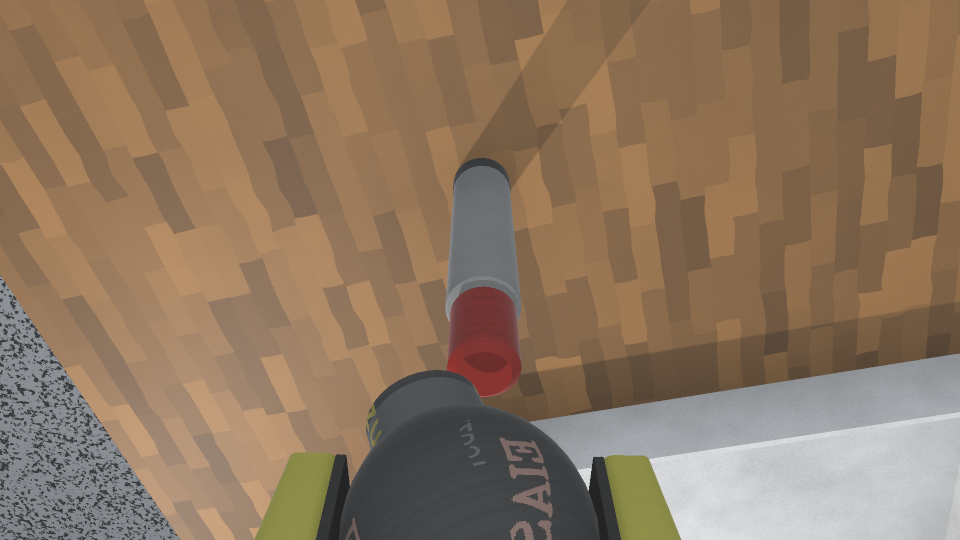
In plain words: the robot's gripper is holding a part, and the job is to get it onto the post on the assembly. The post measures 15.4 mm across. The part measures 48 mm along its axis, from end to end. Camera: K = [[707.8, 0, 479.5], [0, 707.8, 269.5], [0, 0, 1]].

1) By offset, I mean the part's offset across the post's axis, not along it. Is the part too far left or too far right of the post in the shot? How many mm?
Left, 11.6 mm
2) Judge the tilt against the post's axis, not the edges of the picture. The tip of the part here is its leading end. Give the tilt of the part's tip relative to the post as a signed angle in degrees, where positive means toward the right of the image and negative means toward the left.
-18°
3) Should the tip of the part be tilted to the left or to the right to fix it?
The tip should be tilted to the right.
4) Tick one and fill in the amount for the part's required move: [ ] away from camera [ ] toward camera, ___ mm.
Toward camera, 3.1 mm
